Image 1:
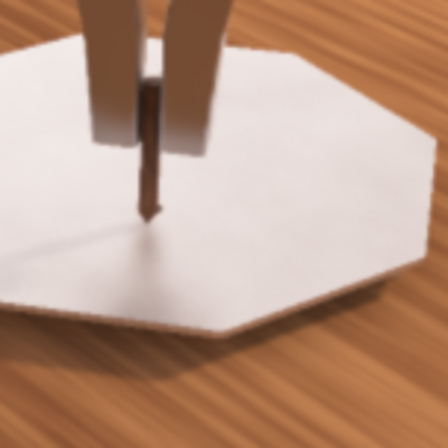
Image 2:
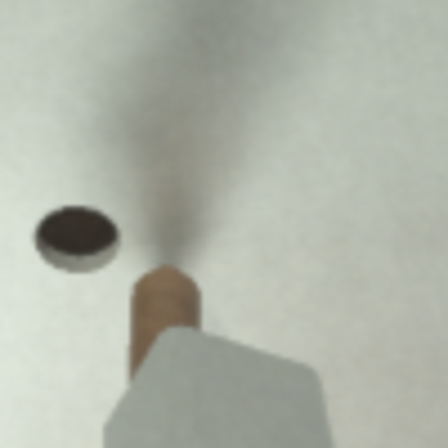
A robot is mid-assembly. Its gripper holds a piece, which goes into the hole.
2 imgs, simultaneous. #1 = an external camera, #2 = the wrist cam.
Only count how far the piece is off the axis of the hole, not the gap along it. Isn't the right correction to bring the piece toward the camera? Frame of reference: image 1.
No

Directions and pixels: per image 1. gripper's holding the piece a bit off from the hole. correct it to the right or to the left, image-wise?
to the right
